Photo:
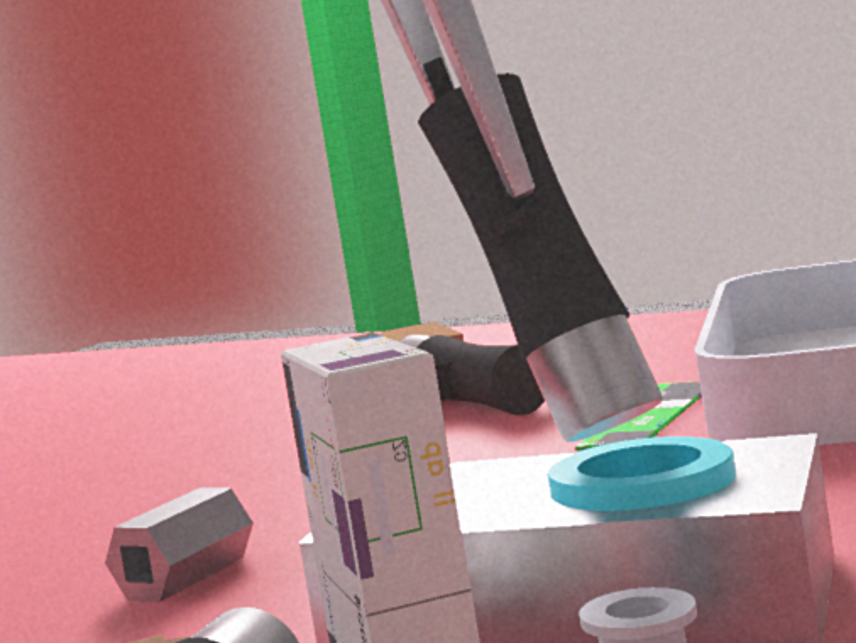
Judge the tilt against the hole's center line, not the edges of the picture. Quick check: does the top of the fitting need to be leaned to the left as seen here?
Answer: No.
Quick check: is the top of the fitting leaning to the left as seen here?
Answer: Yes.
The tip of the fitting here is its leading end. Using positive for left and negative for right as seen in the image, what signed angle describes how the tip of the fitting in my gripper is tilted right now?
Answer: -16°
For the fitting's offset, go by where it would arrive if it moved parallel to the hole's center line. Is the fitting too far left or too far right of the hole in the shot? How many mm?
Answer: Left, 3.8 mm
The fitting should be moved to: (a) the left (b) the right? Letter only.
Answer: b
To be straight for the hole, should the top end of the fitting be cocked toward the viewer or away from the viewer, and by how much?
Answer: Toward the viewer, 19°
